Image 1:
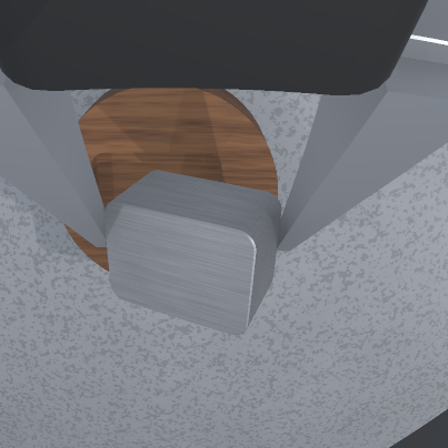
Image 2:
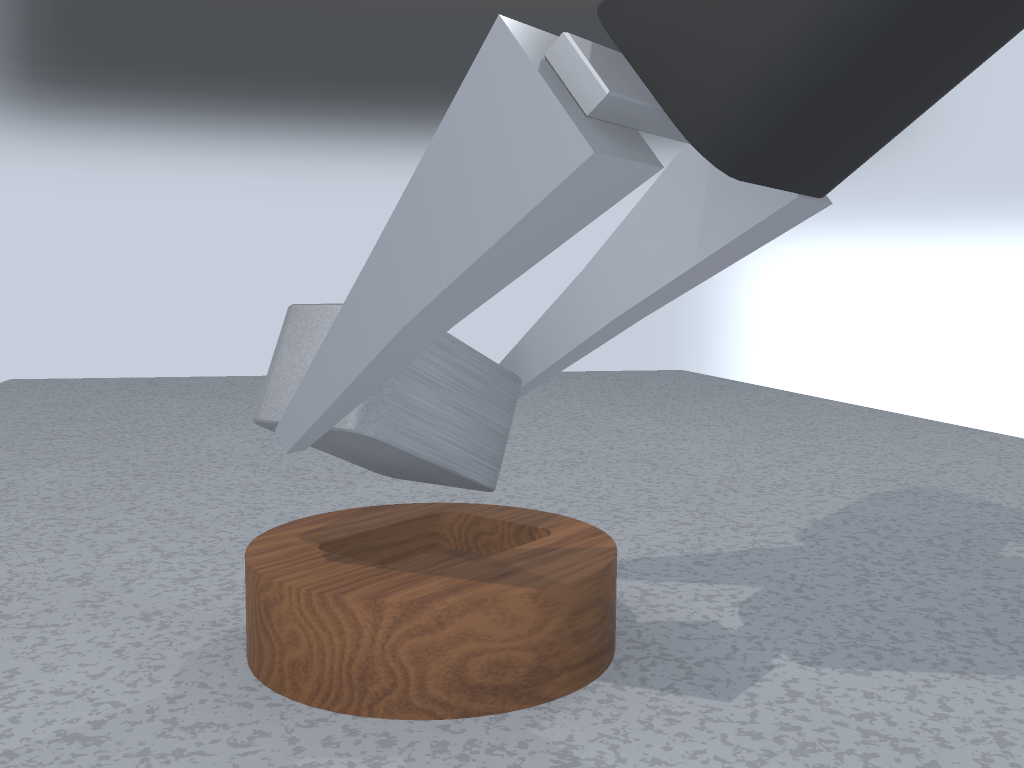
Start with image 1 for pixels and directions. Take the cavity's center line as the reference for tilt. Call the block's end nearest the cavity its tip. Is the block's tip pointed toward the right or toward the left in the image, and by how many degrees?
Toward the right, 24°
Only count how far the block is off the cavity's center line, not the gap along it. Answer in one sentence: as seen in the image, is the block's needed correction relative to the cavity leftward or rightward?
Its needed correction is leftward.
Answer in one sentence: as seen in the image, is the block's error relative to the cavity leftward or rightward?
Its error is rightward.
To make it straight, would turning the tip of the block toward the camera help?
No
